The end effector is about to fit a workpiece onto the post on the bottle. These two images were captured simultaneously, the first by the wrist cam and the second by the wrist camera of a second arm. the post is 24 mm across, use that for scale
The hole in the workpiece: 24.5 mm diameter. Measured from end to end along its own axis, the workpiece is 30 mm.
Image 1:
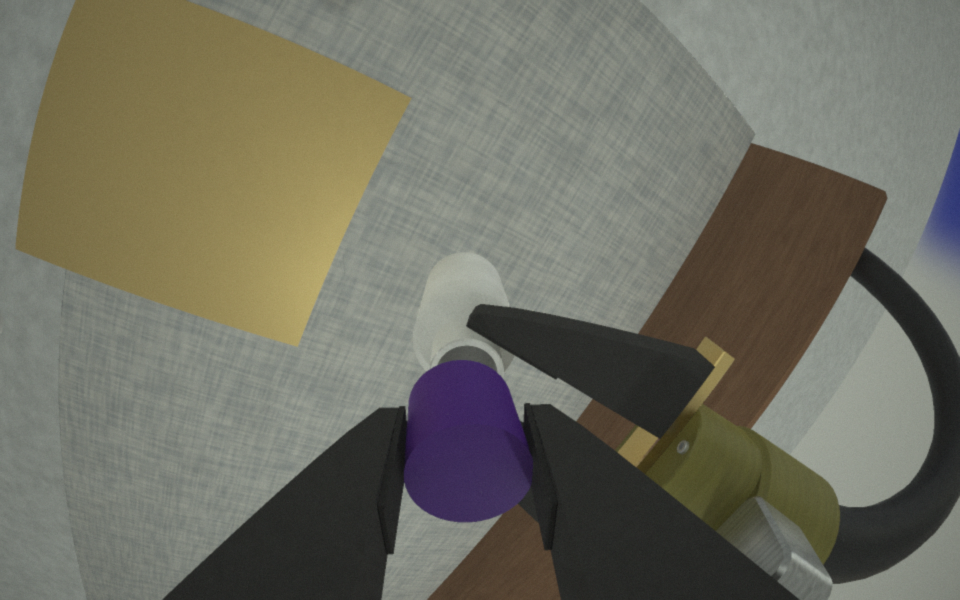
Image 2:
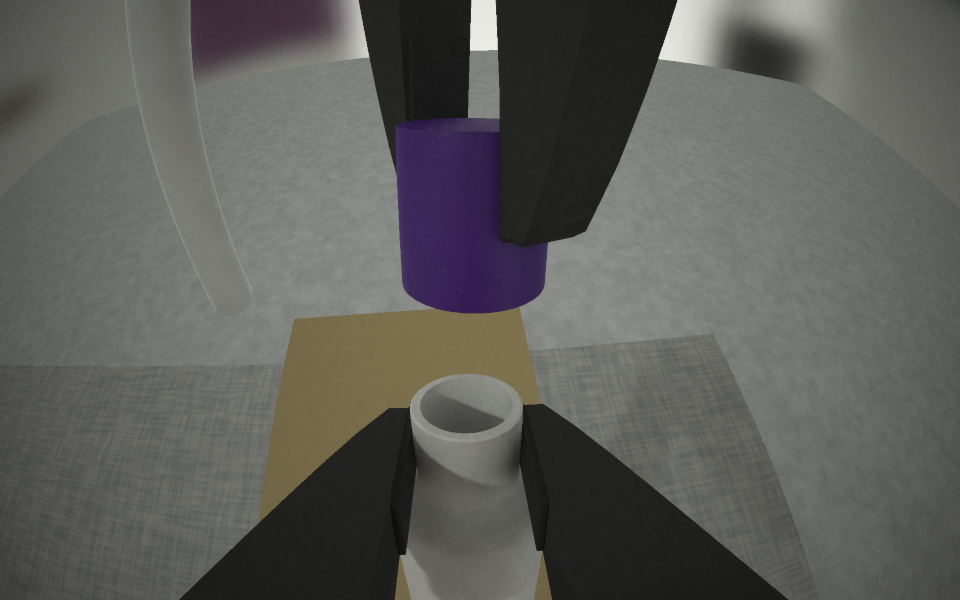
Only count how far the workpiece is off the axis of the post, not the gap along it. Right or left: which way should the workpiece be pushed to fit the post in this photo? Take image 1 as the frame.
It should be pushed to the right.
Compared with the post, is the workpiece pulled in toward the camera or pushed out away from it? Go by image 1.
Pulled in
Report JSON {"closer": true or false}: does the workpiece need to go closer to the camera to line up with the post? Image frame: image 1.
{"closer": false}
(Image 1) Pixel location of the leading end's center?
(460, 405)
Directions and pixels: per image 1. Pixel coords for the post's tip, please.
(466, 373)
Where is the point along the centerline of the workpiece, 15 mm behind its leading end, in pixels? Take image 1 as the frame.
(464, 438)
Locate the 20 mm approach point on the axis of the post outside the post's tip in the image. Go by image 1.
(467, 405)
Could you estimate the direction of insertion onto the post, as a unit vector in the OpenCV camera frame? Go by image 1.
[-0.04, -0.29, 0.96]
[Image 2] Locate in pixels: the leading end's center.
(473, 280)
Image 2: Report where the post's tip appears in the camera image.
(466, 403)
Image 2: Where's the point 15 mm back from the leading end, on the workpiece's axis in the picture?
(474, 204)
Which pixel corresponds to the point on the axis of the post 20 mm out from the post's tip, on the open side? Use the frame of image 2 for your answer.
(464, 318)
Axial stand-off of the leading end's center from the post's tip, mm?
26.4 mm
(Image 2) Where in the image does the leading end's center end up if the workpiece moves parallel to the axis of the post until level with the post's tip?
(475, 393)
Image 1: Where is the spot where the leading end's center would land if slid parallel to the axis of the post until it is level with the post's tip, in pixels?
(460, 363)
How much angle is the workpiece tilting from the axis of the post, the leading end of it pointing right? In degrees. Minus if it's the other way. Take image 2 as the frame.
-1.2
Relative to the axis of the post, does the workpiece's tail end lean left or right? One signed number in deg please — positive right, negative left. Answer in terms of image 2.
1.2
